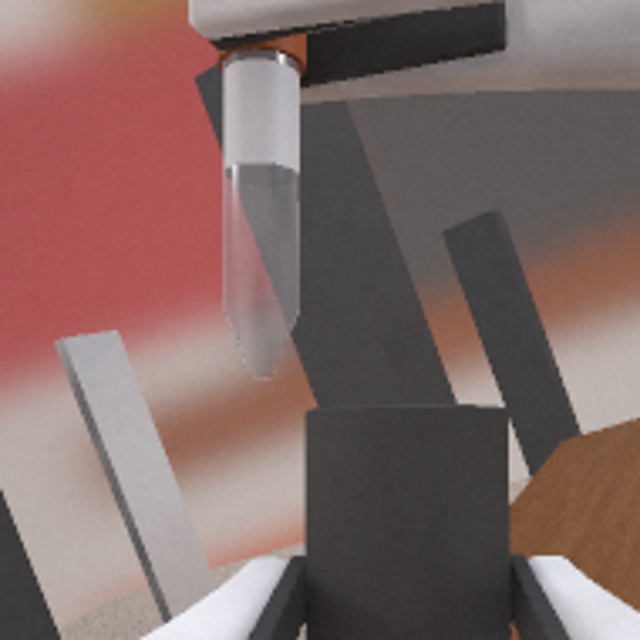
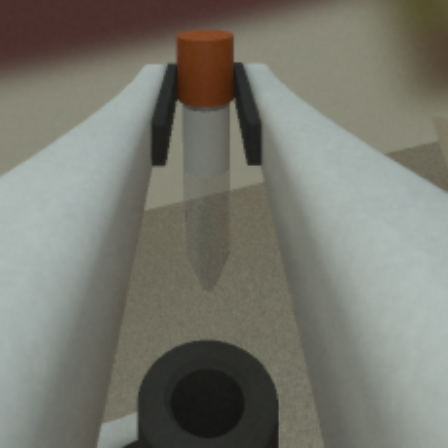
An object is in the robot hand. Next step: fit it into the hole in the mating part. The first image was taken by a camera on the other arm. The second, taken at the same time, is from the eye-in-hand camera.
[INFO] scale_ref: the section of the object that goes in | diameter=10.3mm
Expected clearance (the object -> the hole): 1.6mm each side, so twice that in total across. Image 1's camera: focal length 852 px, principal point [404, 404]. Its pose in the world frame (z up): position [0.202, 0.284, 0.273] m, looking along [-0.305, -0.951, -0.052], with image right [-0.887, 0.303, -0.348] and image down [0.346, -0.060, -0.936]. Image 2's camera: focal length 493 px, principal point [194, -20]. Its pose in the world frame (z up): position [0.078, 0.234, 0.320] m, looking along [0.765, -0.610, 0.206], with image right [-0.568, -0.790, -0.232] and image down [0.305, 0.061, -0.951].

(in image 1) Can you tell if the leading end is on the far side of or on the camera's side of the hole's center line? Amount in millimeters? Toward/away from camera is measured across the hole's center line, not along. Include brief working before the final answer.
Image 1: leading end at [261, 378], hole at [406, 409]
Image 2: leading end at [208, 287], hole at [207, 394]
Let g be the gap along the axis, d the offset away from image 1's camera, and s the offset to the right in image 1
s ≈ -19.0 mm
In image 1 it looks 4.5 mm out along the axis: 1.0 g - 0.05 d = 4.5
In image 2 it looks 0.5 mm across the axis (right is positive): 0.9 d + 0.43 s = 0.5
Solving: g = 5.0 mm, d = 9.6 mm
=> Far side, 9.6 mm

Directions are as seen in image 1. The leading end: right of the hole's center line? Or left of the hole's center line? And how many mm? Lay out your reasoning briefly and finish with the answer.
Leading end at [261, 378], hole at [406, 409]
Gap along the axis ≈ 4.9 mm
Pushed straight in, it lands at [261, 414]
Its miss has a component of 144.7 px left
Scale that way ≈ 7.63 px/mm
Offset = 144.7 / 7.63 = 19.0 mm
=> Left, 19.0 mm
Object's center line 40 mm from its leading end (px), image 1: [261, 92]
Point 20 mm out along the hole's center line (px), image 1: [404, 254]
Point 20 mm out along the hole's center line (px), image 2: [206, 290]
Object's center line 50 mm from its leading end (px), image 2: [205, 68]
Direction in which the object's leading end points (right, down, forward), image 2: [0.01, 1.00, 0.08]
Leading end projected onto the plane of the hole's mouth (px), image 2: [208, 308]
